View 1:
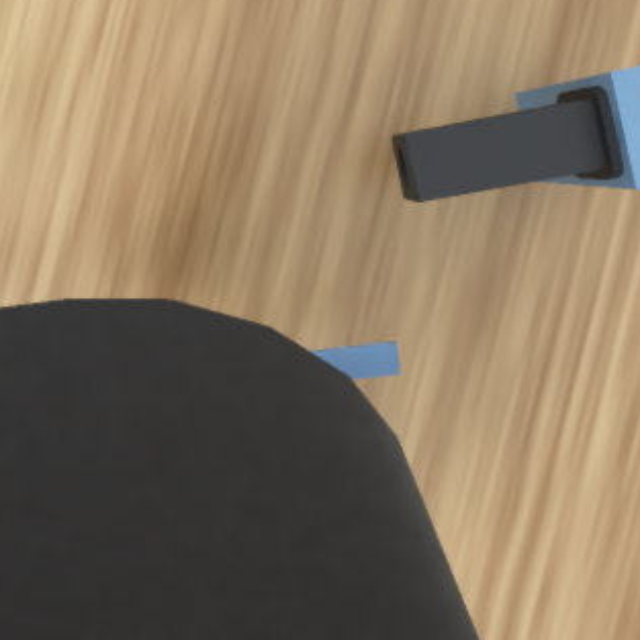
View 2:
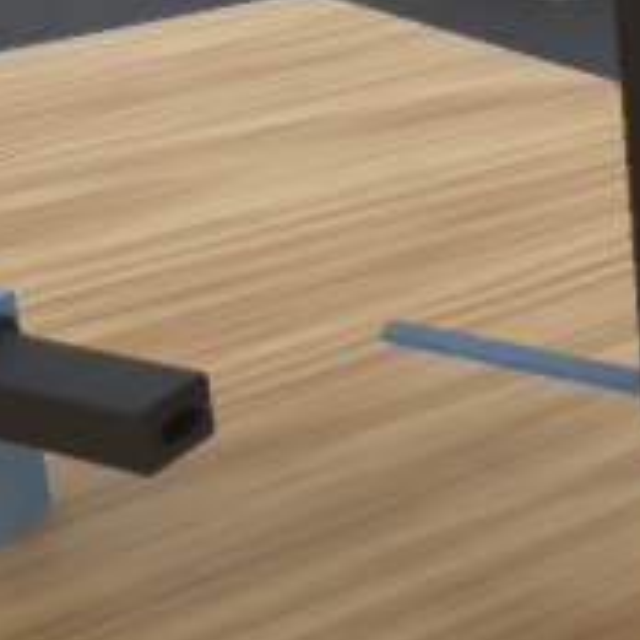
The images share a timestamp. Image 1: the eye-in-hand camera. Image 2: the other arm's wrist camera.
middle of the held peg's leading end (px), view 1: (396, 357)
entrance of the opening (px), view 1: (403, 168)
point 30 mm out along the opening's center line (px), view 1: (250, 196)
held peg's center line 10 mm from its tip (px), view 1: (344, 363)
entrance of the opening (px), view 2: (180, 424)
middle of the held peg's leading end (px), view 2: (396, 331)
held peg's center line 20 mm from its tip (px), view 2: (523, 358)
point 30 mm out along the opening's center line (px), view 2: (389, 472)
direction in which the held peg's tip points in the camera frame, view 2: [-0.84, -0.19, 0.51]
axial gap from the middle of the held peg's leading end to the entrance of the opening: 8.3 mm
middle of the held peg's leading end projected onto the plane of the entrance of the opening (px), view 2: (345, 322)
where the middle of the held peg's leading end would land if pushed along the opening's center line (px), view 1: (439, 351)

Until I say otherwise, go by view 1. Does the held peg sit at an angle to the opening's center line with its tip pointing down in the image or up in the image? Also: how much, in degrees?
2° down

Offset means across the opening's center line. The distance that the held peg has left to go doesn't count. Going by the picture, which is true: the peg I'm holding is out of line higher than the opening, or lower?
lower

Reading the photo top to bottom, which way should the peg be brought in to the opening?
Toward the top

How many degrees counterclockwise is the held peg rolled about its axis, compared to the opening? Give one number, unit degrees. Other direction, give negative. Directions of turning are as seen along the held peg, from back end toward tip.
-22

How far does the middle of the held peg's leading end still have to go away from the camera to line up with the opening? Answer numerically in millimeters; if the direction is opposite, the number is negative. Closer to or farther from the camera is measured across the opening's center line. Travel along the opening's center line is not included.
-9.0

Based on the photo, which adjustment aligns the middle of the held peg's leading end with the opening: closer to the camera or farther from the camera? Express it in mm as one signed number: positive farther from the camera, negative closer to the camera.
-9.0
